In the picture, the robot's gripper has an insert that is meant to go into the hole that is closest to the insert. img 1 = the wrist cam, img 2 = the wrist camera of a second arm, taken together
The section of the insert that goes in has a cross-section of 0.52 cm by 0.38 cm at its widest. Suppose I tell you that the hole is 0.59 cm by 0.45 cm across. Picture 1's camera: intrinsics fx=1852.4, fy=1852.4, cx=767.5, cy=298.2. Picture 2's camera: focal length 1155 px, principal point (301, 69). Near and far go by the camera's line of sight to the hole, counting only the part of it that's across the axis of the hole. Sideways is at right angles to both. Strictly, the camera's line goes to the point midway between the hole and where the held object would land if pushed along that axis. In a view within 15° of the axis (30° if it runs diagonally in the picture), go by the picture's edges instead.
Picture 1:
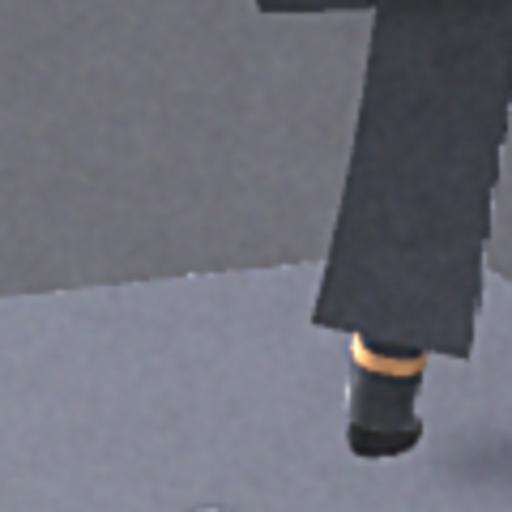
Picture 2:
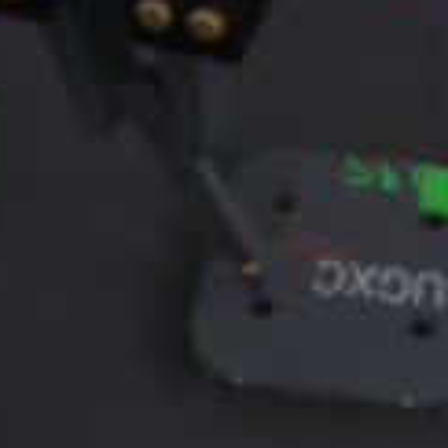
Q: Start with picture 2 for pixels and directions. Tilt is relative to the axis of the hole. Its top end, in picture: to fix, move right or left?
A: right
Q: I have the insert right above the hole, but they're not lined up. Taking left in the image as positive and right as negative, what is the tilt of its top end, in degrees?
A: 16.7°
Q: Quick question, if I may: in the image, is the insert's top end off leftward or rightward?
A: It is off 16.7° leftward.
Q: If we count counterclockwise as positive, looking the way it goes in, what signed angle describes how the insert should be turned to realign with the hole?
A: 12.1°
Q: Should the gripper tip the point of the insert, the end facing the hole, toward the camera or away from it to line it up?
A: Away from it
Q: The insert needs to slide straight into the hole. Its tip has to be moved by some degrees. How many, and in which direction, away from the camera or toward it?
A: 4.5 degrees, away from the camera.
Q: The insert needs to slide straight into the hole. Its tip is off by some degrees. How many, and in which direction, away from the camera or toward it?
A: 4.5 degrees, toward the camera.
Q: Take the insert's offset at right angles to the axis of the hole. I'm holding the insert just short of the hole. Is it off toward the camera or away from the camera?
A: It's off away from the camera.
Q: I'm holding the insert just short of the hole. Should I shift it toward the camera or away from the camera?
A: I should shift it toward the camera.
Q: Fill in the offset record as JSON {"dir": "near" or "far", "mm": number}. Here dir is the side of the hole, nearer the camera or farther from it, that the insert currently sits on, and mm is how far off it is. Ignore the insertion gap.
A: {"dir": "far", "mm": 2}
